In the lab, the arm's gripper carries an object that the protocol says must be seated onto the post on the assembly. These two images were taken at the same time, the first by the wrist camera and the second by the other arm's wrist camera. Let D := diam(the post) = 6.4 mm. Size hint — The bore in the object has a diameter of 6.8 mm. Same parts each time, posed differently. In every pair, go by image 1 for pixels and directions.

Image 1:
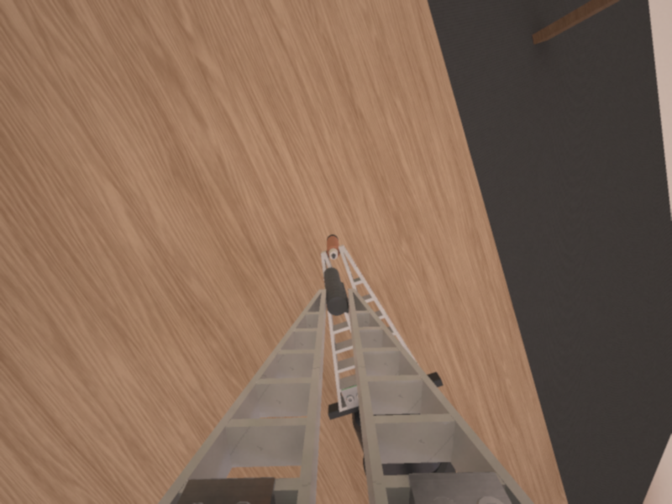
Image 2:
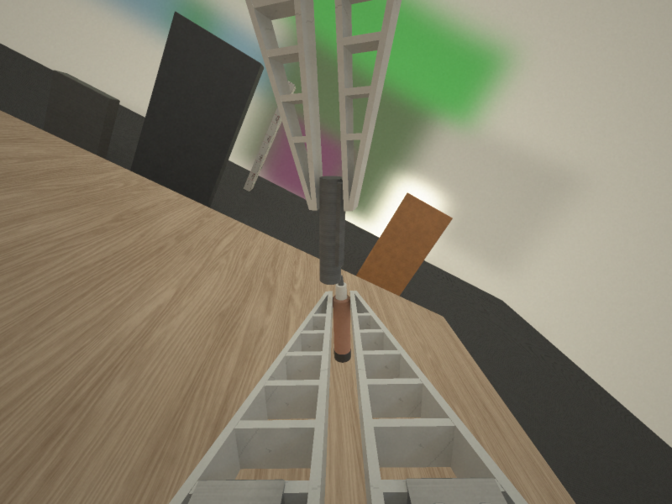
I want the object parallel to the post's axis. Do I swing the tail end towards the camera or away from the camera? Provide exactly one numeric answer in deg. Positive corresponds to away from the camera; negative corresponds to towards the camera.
0

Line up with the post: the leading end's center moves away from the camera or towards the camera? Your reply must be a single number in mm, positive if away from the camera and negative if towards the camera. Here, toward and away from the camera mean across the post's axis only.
-11
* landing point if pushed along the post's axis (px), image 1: (331, 273)
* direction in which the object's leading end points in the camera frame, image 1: [-0.08, -0.26, 0.96]
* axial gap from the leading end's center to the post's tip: 3 mm

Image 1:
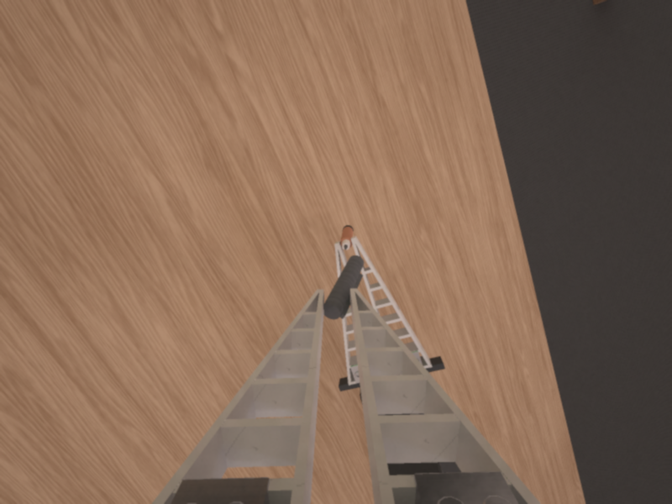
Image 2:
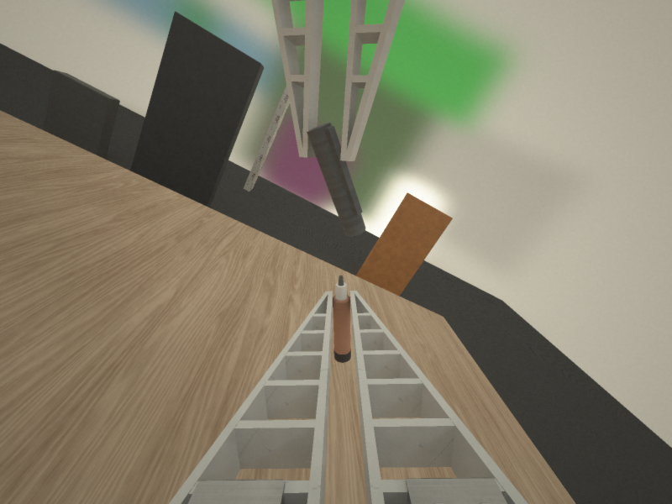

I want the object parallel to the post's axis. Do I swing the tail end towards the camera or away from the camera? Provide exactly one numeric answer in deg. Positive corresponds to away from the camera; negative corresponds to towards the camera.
-14

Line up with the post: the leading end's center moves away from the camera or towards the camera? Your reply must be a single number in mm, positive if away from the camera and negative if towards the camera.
0
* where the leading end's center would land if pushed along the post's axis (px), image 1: (356, 249)
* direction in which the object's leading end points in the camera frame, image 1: [0.33, -0.50, 0.80]
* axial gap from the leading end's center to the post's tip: 25 mm

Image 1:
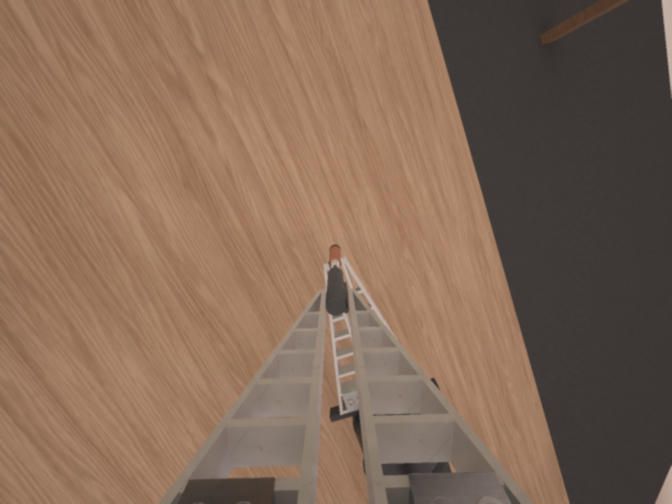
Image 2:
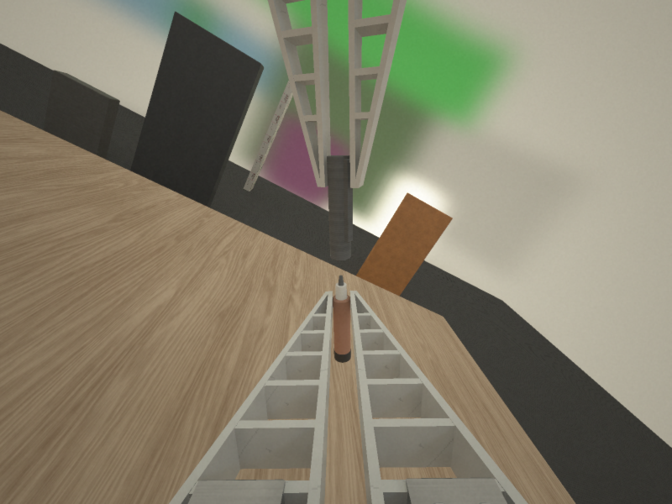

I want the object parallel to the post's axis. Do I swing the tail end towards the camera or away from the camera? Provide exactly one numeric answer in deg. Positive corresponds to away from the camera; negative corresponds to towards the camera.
0

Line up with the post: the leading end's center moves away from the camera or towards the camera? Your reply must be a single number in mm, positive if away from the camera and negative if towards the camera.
0
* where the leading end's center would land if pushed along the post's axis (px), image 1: (335, 269)
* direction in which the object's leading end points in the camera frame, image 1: [-0.01, -0.26, 0.97]
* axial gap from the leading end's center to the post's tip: 11 mm

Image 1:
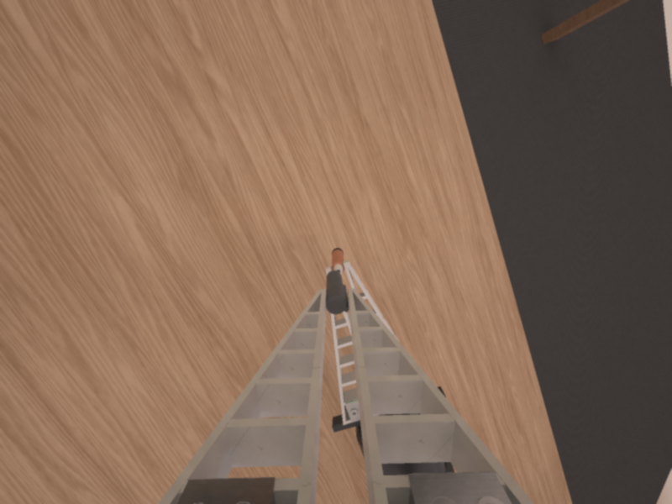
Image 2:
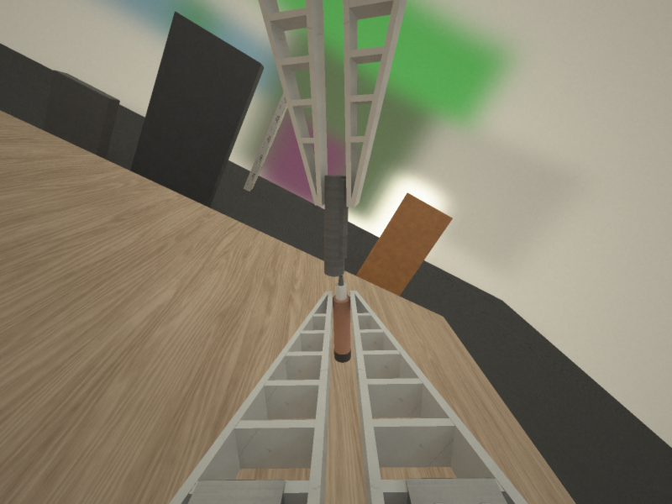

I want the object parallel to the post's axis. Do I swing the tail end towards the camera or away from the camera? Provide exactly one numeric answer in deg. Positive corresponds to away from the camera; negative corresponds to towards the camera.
+4

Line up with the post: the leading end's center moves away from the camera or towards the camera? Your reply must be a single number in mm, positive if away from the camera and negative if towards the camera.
-2
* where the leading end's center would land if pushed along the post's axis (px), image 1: (334, 276)
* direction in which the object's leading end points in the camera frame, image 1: [-0.03, -0.19, 0.98]
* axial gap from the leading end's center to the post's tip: 2 mm

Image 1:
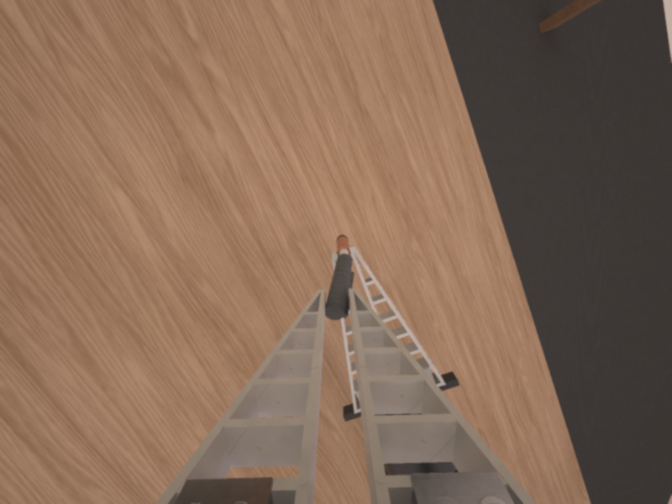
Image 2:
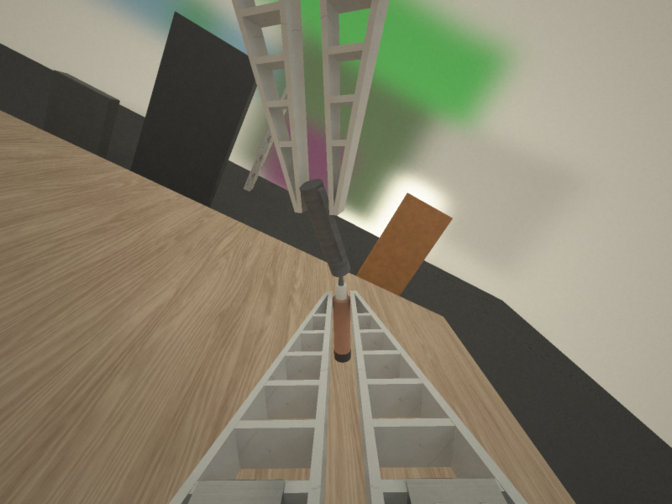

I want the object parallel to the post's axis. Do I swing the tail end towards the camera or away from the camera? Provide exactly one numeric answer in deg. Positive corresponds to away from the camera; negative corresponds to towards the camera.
-16

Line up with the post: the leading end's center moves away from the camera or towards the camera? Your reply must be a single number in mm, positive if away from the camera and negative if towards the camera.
0
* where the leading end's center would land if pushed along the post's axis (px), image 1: (344, 258)
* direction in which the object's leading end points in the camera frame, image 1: [0.14, -0.54, 0.83]
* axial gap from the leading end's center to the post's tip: 3 mm
